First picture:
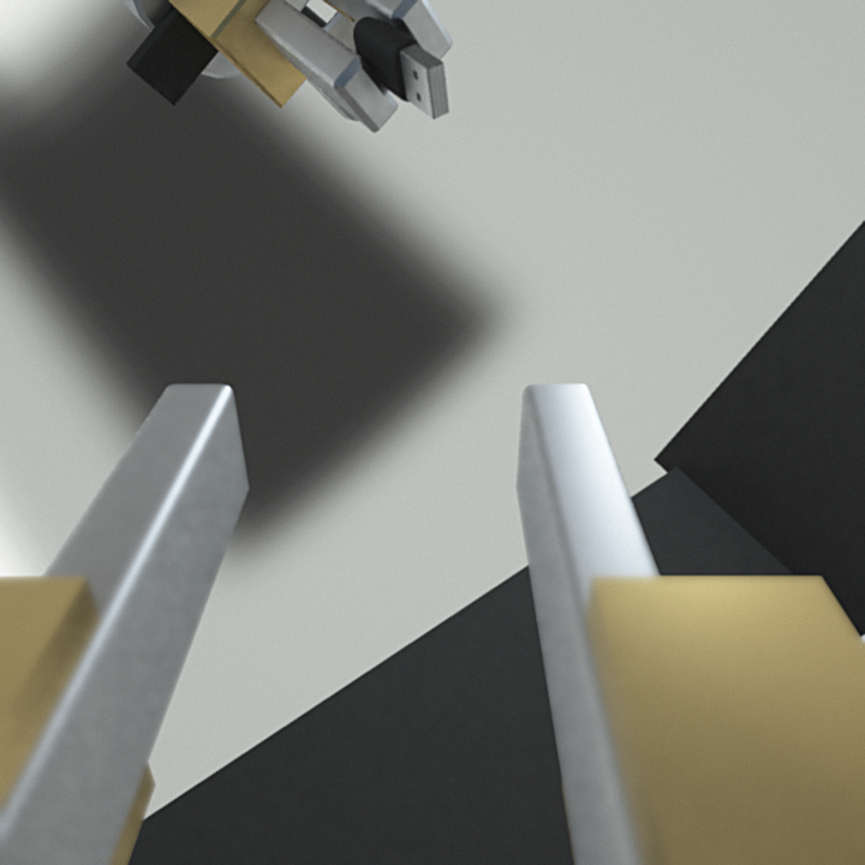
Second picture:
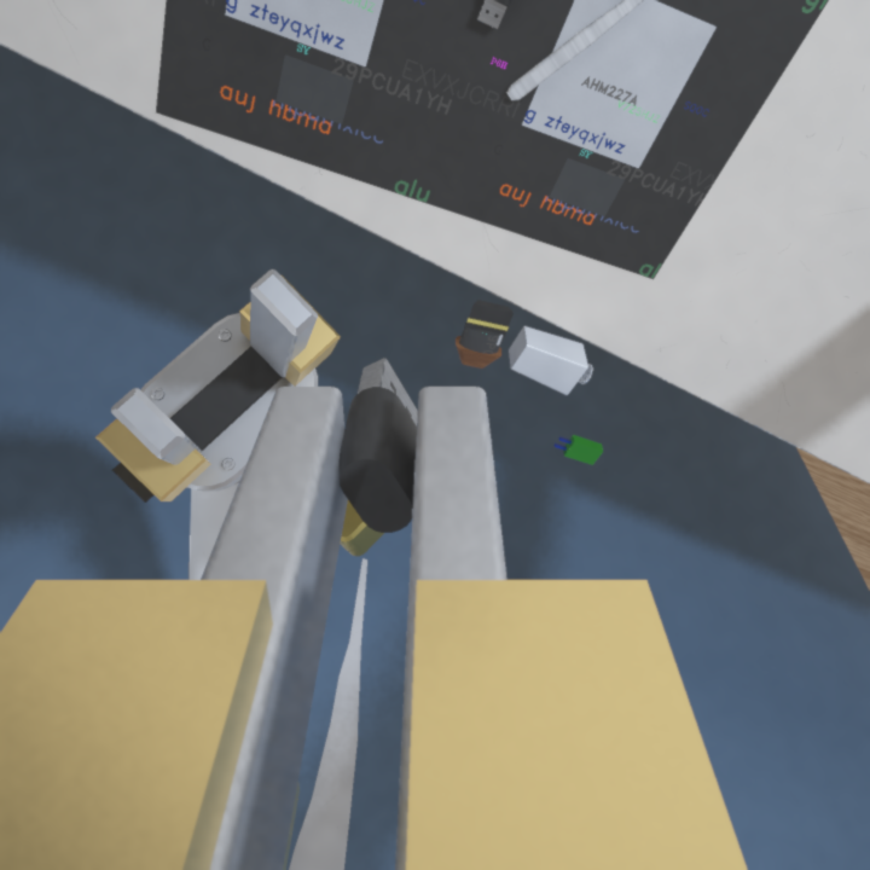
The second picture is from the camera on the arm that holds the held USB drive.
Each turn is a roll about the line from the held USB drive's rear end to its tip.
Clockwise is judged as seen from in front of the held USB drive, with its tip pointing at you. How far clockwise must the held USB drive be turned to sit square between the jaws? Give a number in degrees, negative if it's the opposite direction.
-27
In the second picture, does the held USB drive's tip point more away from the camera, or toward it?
away
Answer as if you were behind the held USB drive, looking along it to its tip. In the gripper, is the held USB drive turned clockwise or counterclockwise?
counterclockwise
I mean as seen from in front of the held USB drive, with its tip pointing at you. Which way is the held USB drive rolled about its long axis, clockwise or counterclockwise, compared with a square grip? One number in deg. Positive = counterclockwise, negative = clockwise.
-27
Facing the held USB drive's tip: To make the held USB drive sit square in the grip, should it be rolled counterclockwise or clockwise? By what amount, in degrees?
counterclockwise, 27°
